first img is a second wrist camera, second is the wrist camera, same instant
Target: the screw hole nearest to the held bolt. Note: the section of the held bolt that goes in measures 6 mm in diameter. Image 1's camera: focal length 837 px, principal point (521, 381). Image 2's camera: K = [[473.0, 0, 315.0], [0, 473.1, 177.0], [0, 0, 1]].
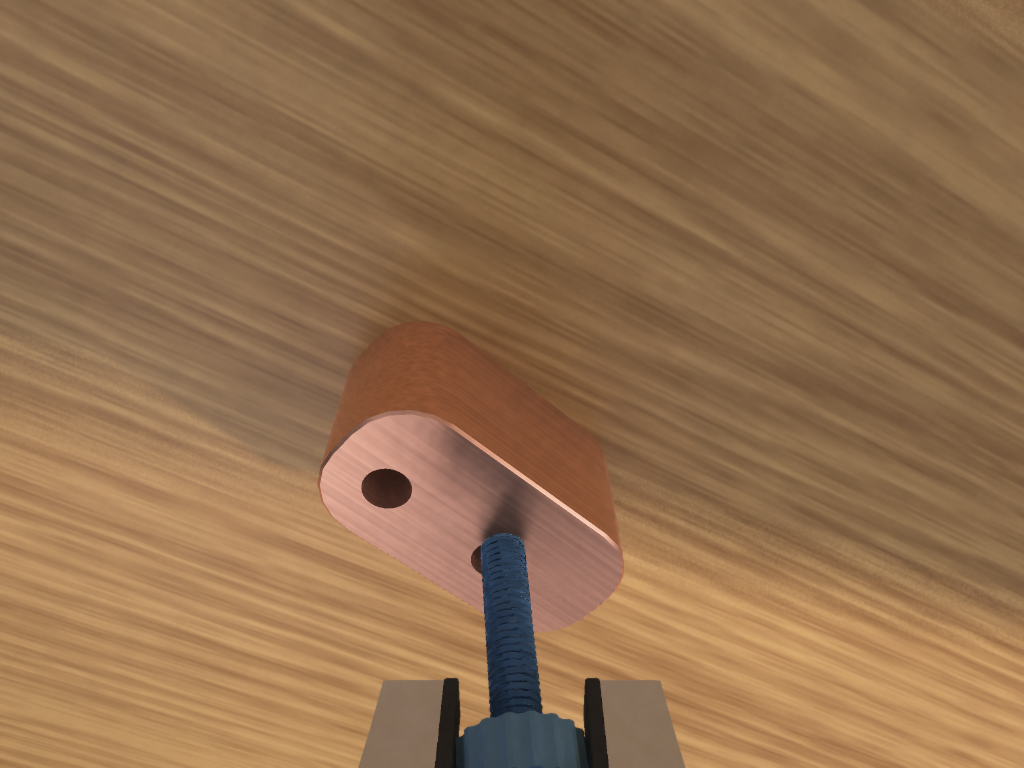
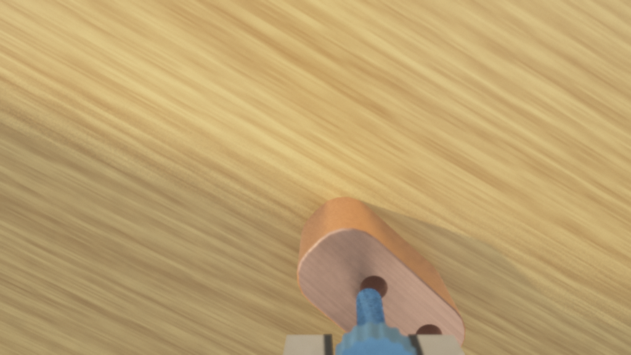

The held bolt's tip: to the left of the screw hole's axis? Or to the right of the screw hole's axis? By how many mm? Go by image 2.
1.7 mm left

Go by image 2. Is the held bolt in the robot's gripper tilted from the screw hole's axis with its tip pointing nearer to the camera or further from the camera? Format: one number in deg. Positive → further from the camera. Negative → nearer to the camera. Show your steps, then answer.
Tip at (368, 300)
20 mm back along its center line: (373, 341)
If it were straight, that would be at (378, 354)
The difference has a component of 13.1 px nearer to the camera
At about 4.62 px/mm, that's 13.1 / 4.62 = 2.8 mm
Its back end leans asin(2.8 / 20) = 8° that way, so its tip points further from the camera
Final answer: 8

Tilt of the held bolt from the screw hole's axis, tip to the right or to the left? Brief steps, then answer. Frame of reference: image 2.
Tip at (368, 300)
20 mm back along its center line: (373, 341)
If it were straight, that would be at (378, 354)
The difference has a component of 3.2 px to the left
At about 5.3 px/mm, that's 3.2 / 5.3 = 0.6 mm
Its back end leans asin(0.6 / 20) = 2° that way, so its tip points to the right
Final answer: right

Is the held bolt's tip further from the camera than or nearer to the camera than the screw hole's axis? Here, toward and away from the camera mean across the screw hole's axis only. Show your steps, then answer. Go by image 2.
Image 2: tip at (368, 300), screw hole at (373, 288)
Image 1: tip at (502, 546), screw hole at (494, 559)
Let g be the gap along the axis, d the offset away from image 2's camera, and s the offset to the right in image 2
s ≈ -1.7 mm
In image 2 it looks 2.4 mm out along the axis: 0.48 g + 0.88 d + 0.01 s = 2.4
In image 1 it looks -1.7 mm out along the axis: 0.69 g - 0.71 d + 0.17 s = -1.7
Solving: g = 0.5 mm, d = 2.5 mm
Final answer: further

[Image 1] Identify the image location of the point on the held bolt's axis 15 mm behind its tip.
(510, 645)

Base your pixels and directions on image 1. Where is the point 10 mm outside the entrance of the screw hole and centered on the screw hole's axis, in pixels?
(494, 616)

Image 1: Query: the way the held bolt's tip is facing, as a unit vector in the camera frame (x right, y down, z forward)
[-0.08, -0.63, 0.77]

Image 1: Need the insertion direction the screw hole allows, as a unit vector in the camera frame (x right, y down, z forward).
[-0.02, -0.52, 0.85]

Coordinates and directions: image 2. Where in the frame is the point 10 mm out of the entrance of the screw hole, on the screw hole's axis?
(378, 311)

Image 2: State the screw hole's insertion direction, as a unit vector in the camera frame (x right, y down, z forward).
[0.01, -0.26, 0.97]

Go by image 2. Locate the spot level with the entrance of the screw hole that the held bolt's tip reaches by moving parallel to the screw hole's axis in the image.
(368, 299)

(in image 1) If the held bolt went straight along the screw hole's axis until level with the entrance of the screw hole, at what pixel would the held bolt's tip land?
(502, 544)

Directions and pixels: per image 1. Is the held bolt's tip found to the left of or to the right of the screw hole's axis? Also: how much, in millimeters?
1.0 mm right
